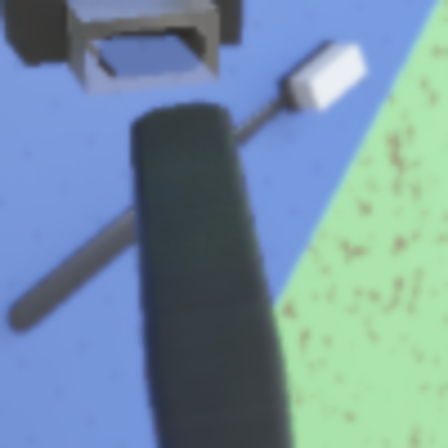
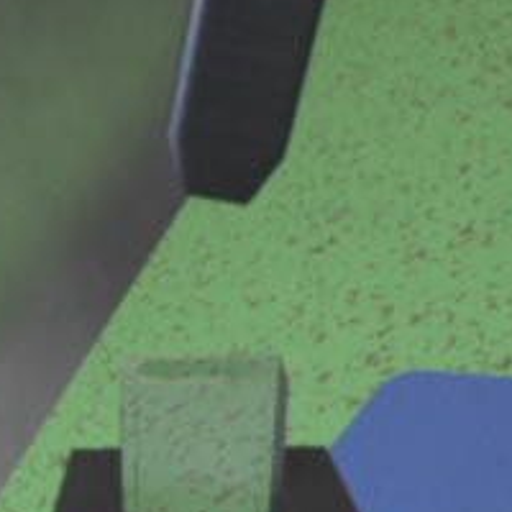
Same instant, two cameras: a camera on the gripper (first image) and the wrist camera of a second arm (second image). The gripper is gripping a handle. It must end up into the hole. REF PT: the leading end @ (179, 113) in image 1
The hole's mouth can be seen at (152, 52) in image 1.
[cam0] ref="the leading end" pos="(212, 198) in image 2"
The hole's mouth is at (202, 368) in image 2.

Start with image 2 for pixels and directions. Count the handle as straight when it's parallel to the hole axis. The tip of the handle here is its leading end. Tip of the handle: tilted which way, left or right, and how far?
11° to the left

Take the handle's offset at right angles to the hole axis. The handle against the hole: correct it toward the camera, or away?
toward the camera

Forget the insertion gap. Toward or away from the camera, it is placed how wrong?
Too far away from the camera
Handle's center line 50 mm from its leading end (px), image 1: (208, 319)
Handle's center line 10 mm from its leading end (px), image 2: (243, 58)
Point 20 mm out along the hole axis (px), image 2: (210, 108)
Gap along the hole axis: 13.2 mm
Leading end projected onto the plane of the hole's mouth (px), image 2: (207, 359)
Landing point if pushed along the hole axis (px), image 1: (147, 76)
